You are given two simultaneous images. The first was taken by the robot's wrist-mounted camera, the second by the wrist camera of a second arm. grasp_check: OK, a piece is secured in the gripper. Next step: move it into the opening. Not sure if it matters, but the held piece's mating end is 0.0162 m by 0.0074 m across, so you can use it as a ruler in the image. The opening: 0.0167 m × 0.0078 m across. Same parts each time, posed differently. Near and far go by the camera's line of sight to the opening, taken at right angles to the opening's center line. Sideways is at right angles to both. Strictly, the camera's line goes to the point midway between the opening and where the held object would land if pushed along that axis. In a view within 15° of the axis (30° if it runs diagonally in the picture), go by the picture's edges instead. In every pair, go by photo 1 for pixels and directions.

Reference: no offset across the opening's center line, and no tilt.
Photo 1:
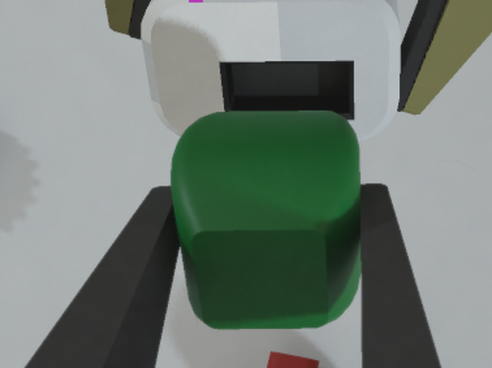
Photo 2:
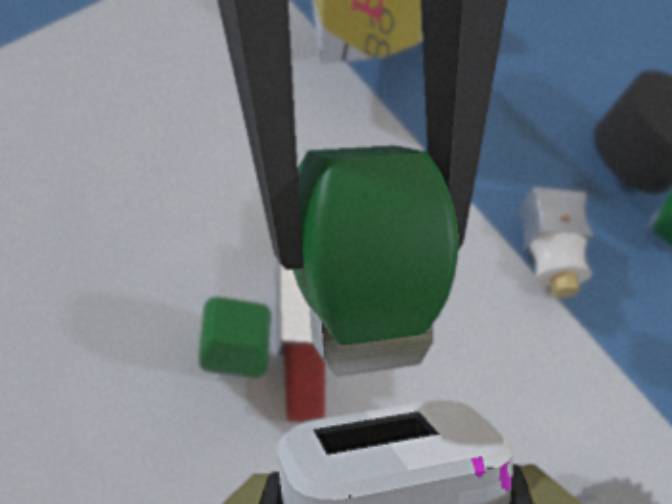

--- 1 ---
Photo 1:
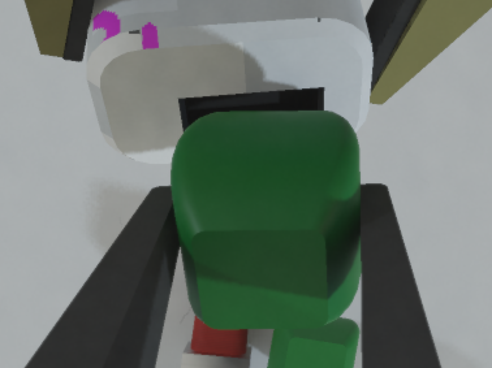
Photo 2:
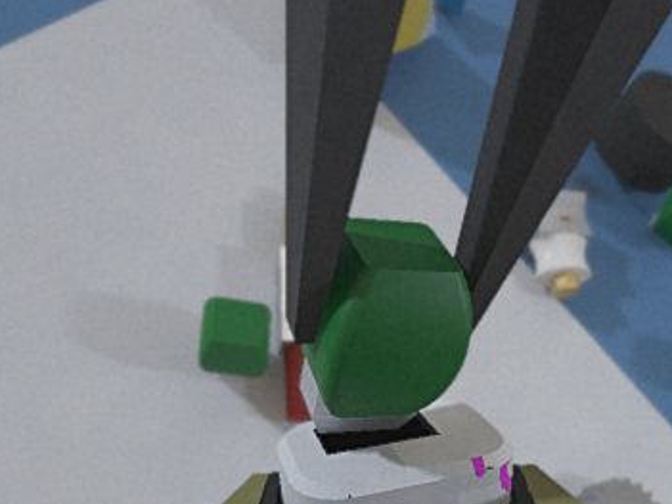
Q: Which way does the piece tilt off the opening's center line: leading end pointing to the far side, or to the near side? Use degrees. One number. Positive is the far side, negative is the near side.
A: 18
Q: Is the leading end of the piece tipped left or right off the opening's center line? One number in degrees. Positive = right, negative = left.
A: 9
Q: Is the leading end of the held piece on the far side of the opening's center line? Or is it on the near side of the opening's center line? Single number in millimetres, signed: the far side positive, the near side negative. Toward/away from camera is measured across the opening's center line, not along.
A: 0
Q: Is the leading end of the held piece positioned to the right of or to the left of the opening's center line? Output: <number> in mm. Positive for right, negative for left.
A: 3
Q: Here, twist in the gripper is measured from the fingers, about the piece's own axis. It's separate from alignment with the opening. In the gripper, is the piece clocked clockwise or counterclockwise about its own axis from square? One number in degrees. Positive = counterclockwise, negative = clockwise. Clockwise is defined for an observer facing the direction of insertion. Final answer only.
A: 0
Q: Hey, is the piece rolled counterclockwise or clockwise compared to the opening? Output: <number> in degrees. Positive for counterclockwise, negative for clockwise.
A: 2
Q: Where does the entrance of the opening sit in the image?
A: (253, 117)
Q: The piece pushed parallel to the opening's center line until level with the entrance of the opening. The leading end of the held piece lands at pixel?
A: (280, 115)
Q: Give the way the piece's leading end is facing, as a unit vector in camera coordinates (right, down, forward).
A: [-0.01, -0.56, 0.83]

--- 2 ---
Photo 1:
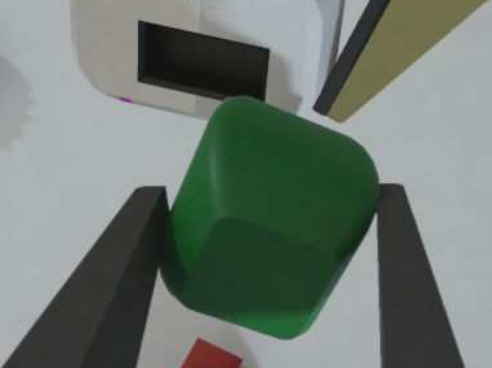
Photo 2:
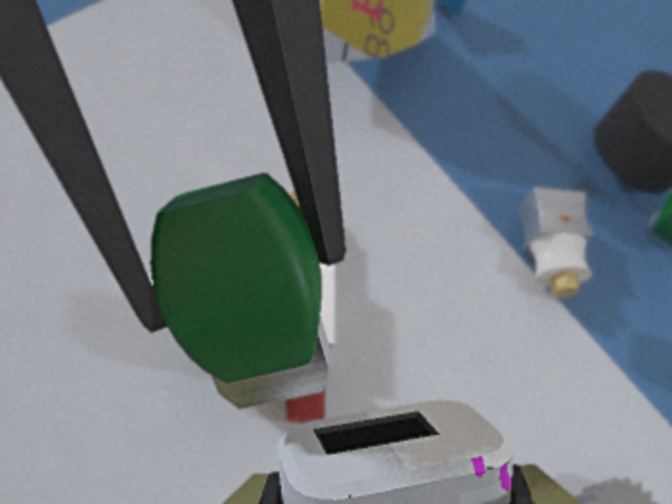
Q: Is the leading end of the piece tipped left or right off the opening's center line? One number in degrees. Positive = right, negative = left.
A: -11
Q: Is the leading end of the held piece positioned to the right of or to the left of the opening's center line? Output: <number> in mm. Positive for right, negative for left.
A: 13
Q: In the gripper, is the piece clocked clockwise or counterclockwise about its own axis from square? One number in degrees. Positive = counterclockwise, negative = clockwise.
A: -26
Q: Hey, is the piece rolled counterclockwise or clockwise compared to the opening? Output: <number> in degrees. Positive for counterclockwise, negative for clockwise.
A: -17
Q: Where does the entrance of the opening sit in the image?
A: (202, 65)
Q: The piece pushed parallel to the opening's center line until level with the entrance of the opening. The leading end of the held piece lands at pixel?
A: (295, 106)
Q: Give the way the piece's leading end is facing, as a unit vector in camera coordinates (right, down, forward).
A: [-0.01, -0.56, 0.83]

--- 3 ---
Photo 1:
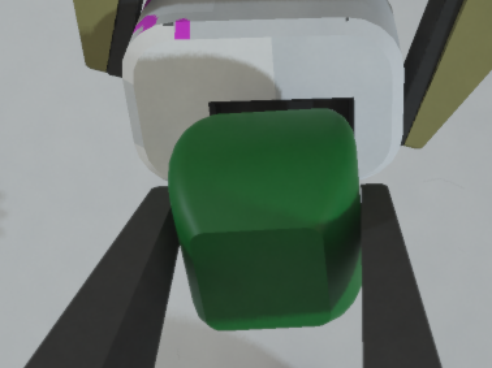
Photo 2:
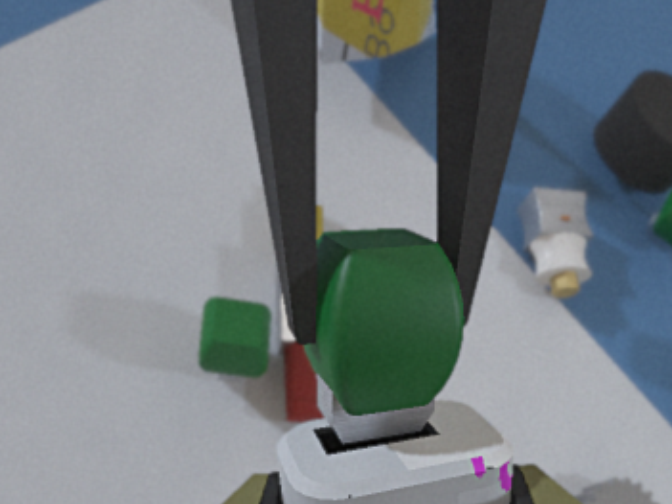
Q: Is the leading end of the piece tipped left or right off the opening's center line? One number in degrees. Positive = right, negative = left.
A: 3
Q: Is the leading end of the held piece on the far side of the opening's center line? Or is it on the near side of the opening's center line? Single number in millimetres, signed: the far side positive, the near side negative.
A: 0
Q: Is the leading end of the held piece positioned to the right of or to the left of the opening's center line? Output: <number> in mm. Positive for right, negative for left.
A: 0
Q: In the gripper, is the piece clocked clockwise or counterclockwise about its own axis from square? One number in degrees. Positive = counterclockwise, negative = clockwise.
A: 3
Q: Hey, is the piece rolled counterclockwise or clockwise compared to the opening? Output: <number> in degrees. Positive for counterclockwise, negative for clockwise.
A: 3
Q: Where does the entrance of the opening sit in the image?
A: (283, 131)
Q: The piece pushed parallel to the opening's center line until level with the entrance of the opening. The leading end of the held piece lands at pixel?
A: (282, 131)
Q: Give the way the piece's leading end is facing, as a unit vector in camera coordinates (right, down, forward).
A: [-0.01, -0.56, 0.83]

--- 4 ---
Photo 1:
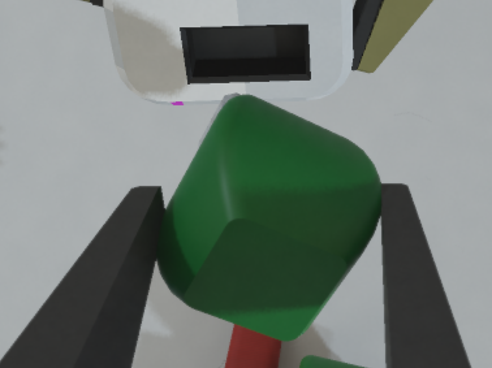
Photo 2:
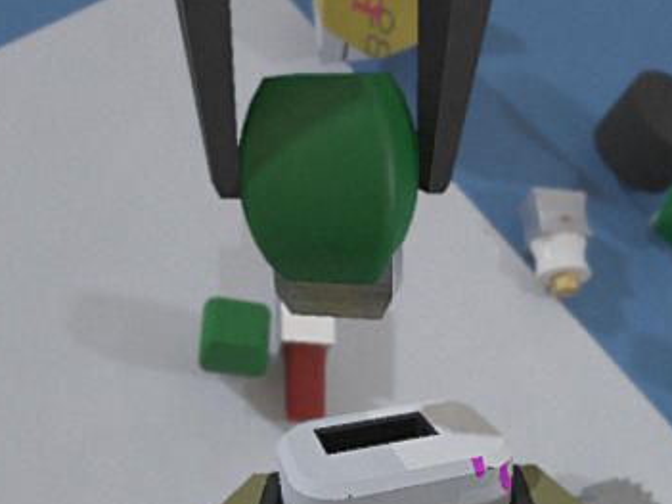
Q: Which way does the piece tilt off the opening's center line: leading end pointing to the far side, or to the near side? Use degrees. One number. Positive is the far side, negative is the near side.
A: 2
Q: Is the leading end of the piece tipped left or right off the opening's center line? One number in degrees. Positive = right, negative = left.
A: 0
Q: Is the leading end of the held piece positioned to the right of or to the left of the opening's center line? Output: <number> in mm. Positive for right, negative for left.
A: 4
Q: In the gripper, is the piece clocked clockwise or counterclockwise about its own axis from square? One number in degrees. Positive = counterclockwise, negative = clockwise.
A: -30
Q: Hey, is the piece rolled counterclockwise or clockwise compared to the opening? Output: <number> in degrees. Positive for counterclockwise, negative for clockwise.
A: -31
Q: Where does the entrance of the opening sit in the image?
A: (246, 54)
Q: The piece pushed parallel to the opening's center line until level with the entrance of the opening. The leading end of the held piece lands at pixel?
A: (276, 55)
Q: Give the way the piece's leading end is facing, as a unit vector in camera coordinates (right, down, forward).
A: [-0.06, -0.57, 0.82]

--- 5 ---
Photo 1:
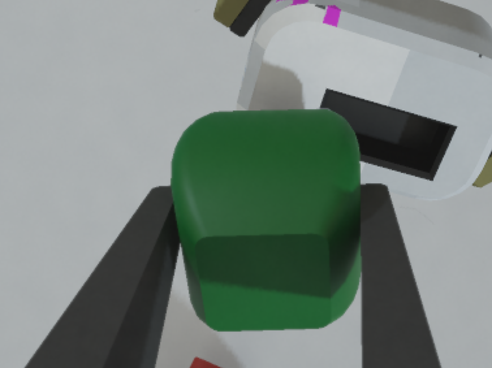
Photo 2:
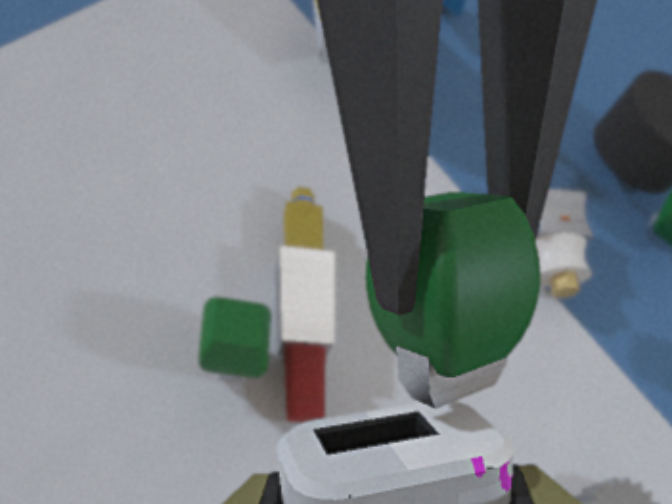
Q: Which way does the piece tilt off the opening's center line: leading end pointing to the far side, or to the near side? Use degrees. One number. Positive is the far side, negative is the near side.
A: -2
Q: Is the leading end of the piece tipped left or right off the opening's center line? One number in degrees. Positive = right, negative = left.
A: -2
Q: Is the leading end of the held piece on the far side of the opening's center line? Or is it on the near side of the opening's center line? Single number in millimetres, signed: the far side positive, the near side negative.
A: -3
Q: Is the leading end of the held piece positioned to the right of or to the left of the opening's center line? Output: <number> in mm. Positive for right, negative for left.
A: -13
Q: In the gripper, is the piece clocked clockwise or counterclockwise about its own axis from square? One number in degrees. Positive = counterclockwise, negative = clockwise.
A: 0
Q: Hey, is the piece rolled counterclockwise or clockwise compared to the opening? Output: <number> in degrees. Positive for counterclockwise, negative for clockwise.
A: 19
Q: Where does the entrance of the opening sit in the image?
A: (381, 136)
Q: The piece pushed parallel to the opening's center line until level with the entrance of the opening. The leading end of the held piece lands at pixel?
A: (280, 113)
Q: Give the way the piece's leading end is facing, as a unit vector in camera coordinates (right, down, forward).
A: [-0.04, -0.59, 0.81]
